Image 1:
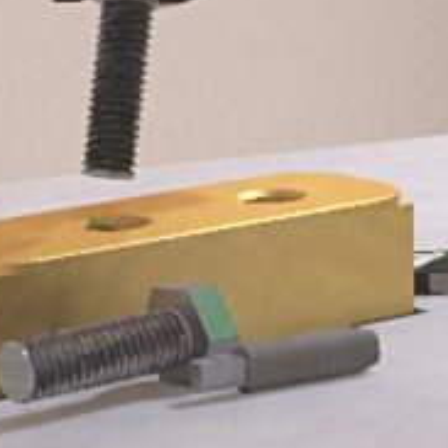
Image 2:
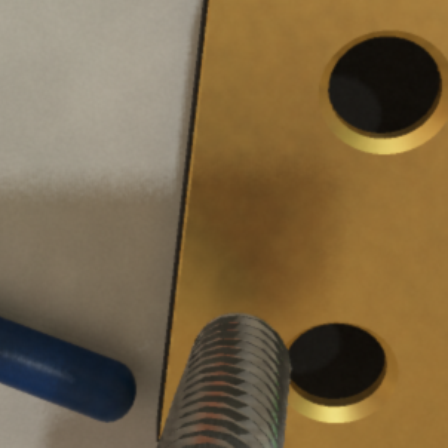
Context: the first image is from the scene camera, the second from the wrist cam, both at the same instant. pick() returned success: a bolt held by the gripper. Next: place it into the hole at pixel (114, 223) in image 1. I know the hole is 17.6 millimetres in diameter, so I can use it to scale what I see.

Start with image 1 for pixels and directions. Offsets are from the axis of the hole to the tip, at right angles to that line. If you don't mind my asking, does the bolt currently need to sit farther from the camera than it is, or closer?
closer

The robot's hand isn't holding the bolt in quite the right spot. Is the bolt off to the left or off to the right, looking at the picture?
It's off to the left.

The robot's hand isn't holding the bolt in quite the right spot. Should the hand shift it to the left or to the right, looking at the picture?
It should shift it to the right.

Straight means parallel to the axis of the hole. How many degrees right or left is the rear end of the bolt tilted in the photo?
9° right.

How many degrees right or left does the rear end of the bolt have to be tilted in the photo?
9° left.

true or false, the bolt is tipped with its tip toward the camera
true
